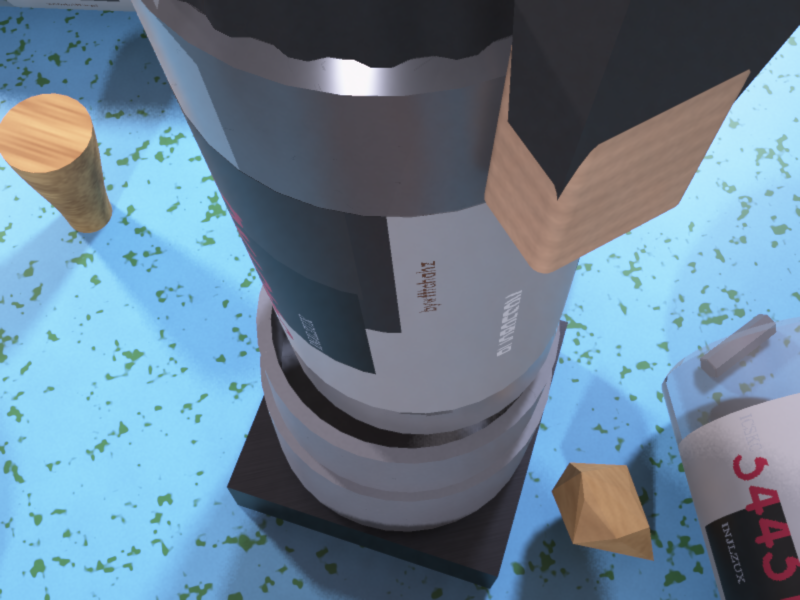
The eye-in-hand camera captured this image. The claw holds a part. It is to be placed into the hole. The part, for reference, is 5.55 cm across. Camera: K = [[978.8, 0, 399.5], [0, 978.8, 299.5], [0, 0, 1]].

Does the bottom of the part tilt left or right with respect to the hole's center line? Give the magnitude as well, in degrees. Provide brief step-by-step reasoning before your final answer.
Bottom at (421, 304)
50 mm back along its center line: (414, 190)
If it were straight, that would be at (431, 175)
The difference has a component of 16.8 px left
At about 6.31 px/mm, that's 16.8 / 6.31 = 2.7 mm
Its top leans asin(2.7 / 50) = 3° that way, so its bottom points right
Final answer: Right, 3°

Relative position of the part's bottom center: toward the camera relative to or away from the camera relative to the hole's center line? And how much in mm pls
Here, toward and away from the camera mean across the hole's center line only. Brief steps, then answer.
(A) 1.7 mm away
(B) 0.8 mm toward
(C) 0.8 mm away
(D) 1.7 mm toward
Bottom at (421, 304), hole at (408, 315)
Gap along the axis ≈ 2.2 mm
Pushed straight in, it lands at (421, 308)
Its miss has a component of 7.3 px away from the camera
Scale that way ≈ 4.41 px/mm
Offset = 7.3 / 4.41 = 1.7 mm
Final answer: A

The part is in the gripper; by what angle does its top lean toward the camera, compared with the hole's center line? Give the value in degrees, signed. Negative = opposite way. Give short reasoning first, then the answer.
If it were straight, the part would be seen about 24° from end-on
It's seen about 21° from end-on
Its top leans 24 - 21 = 3° toward the camera, so its bottom points away from the camera
Final answer: 3
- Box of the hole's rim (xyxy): [271, 196, 544, 447]
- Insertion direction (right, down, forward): [-0.01, 0.41, 0.91]
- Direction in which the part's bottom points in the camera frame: [0.04, 0.36, 0.93]
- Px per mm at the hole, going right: 4.8
